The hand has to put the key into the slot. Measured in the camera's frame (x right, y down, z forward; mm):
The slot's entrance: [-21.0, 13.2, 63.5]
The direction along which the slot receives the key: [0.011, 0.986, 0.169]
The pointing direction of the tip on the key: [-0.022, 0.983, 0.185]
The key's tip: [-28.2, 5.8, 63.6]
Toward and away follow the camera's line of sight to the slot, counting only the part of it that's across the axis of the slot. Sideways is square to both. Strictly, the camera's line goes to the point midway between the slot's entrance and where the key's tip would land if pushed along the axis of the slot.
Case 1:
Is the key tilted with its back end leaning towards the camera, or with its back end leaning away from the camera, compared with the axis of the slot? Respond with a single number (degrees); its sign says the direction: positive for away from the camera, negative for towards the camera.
-2

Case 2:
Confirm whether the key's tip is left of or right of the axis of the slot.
left

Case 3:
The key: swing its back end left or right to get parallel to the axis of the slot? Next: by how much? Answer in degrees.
left, 1°

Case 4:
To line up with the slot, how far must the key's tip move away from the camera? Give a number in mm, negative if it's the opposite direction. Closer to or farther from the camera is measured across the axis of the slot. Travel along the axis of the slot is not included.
-3.9
